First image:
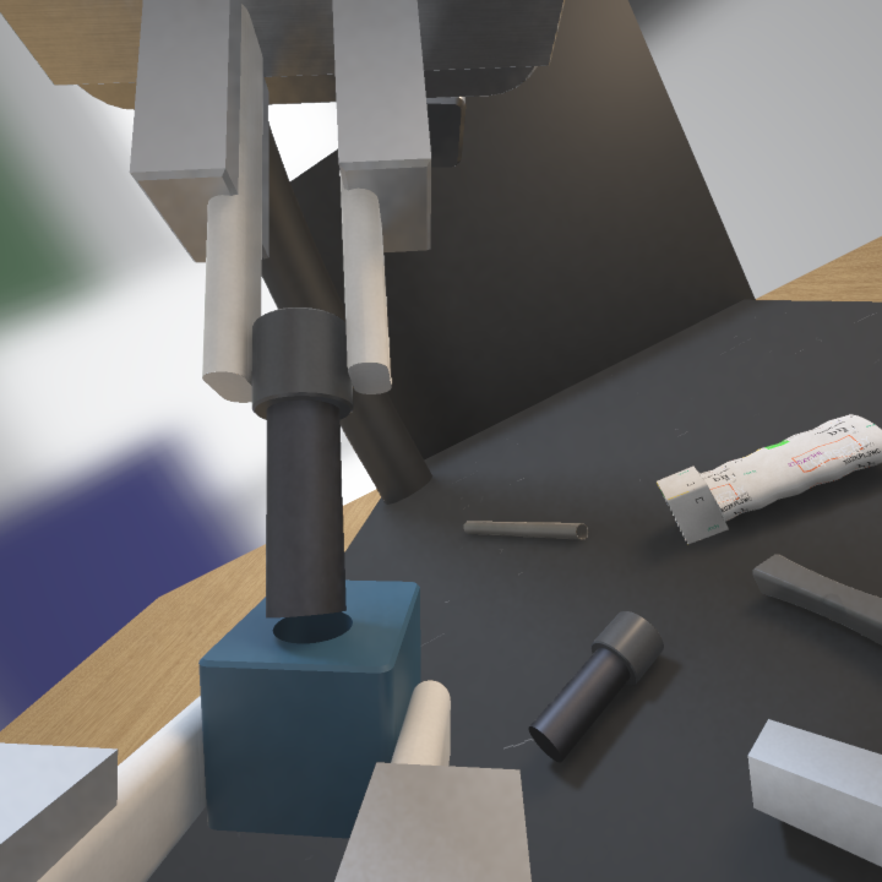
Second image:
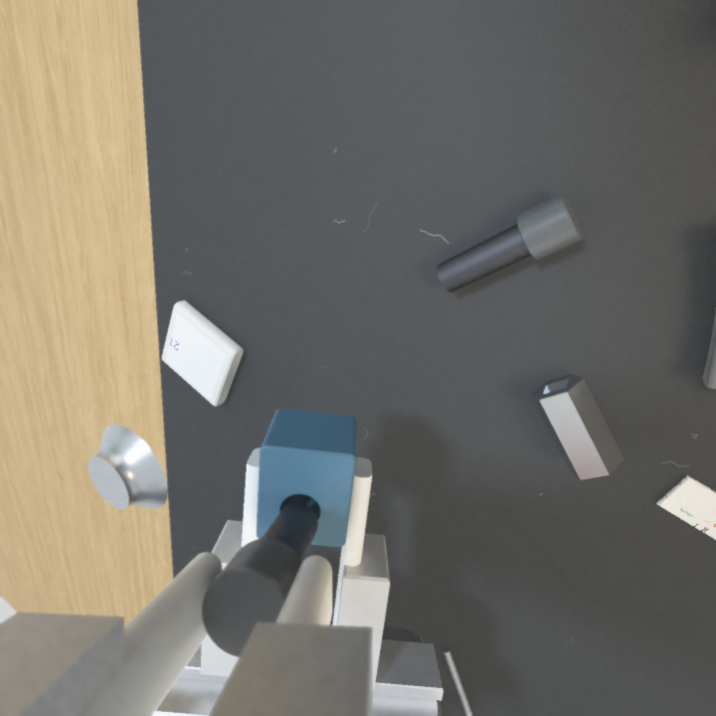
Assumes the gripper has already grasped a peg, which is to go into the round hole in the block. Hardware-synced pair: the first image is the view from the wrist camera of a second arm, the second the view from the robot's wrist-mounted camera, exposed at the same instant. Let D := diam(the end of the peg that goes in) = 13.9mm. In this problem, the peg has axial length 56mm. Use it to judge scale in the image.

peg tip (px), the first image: [306, 614]
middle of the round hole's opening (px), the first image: [313, 625]
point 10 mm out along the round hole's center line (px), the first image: [311, 572]
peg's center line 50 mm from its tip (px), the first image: [302, 354]
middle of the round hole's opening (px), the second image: [300, 511]
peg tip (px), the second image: [297, 523]
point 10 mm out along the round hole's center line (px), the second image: [296, 531]
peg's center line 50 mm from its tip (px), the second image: [252, 600]
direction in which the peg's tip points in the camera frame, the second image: [0.07, 0.03, 1.00]
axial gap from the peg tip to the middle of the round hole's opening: 3 mm
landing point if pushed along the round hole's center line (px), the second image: [299, 517]
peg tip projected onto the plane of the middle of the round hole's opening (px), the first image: [307, 631]
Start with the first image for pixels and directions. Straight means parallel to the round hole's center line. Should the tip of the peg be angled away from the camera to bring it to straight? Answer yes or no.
yes
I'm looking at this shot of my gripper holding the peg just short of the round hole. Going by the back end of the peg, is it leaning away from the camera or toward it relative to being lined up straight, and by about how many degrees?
Away from the camera, 21°
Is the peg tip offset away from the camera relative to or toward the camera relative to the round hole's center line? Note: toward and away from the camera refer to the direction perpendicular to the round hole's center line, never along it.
toward
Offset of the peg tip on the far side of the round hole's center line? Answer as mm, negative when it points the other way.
-2
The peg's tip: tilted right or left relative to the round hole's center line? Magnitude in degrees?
left, 1°
